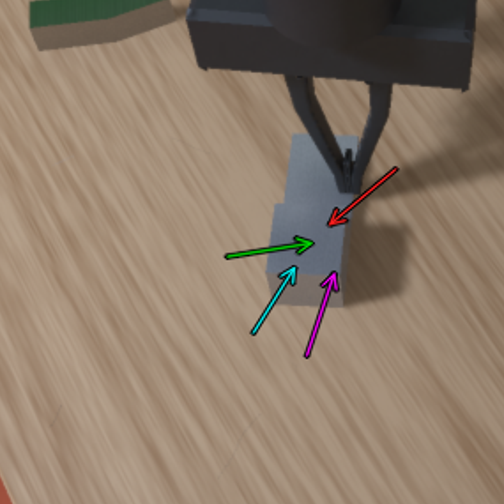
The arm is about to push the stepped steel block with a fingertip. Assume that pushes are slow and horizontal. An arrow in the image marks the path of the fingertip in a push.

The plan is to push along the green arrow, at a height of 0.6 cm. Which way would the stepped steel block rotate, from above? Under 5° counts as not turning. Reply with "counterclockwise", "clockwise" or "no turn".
no turn
